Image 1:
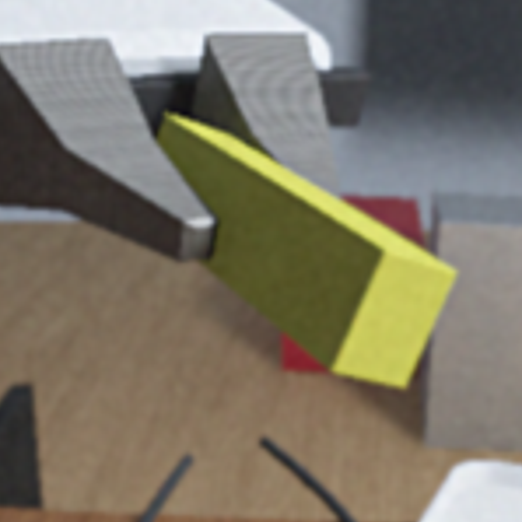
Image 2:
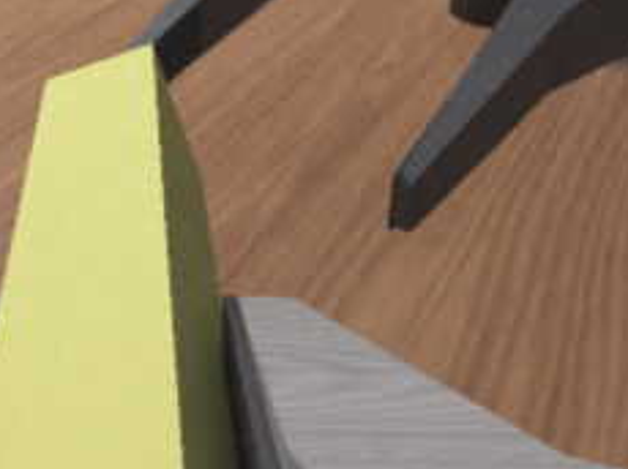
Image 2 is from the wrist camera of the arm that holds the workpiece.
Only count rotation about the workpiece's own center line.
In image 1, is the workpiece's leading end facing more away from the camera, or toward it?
Toward
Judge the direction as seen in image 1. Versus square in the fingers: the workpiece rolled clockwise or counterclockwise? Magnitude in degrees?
Clockwise, 20.6°
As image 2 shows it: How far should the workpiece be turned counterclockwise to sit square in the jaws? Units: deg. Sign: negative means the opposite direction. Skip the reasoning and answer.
-20.6
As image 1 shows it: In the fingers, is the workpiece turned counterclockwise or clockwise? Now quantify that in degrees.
Clockwise, 20.6°
